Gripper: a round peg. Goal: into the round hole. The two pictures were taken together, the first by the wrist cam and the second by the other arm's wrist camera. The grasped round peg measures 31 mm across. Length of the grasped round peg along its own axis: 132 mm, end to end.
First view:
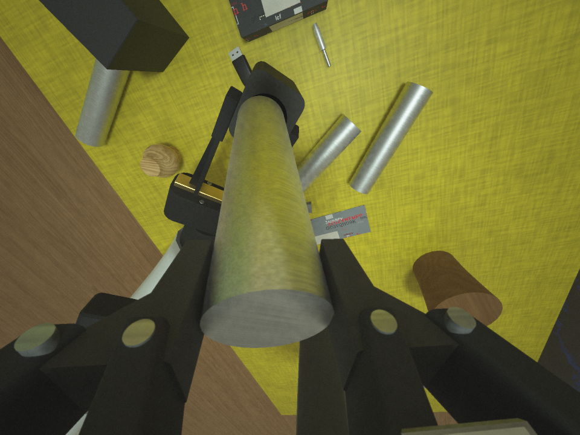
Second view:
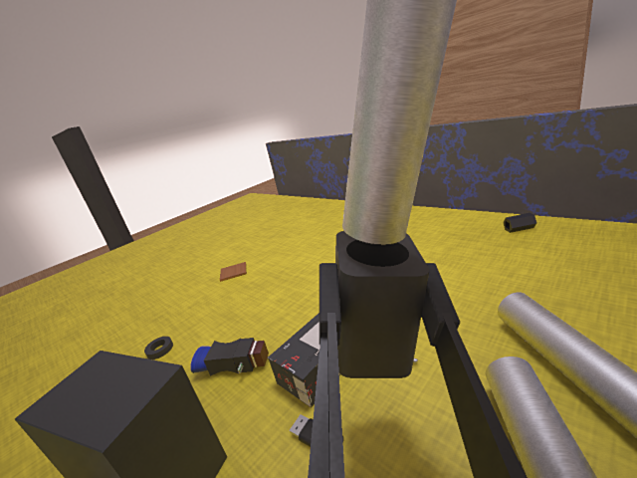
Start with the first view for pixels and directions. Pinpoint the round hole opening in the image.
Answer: [265, 118]

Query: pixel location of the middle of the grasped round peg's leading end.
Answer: [261, 121]

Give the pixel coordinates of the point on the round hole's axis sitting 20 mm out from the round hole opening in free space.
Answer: [264, 126]

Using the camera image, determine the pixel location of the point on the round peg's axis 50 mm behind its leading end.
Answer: [262, 157]

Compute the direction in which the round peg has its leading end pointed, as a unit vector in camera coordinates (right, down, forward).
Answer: [-0.11, -0.67, 0.73]

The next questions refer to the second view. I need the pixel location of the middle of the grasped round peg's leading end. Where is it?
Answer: [373, 228]

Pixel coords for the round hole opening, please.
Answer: [377, 250]

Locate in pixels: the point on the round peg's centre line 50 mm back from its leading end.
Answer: [391, 121]

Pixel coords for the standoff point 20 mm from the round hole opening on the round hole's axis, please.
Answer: [380, 213]

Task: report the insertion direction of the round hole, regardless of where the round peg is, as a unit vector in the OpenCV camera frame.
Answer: [0.00, 0.90, 0.43]

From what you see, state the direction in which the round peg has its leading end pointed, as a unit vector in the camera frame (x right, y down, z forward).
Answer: [-0.06, 0.88, 0.47]

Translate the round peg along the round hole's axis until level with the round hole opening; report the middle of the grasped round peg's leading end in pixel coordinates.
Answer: [372, 250]

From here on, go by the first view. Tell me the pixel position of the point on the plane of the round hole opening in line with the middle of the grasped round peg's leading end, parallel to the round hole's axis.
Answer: [261, 116]

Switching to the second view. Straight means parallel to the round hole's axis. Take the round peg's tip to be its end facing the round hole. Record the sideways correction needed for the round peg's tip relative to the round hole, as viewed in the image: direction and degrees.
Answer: Right, 4°

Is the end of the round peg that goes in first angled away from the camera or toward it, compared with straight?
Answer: away

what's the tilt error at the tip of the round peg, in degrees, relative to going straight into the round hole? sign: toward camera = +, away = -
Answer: -2°

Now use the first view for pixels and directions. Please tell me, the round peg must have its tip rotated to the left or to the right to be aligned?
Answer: To the right.

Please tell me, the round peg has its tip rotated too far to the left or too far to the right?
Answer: Too far to the left.
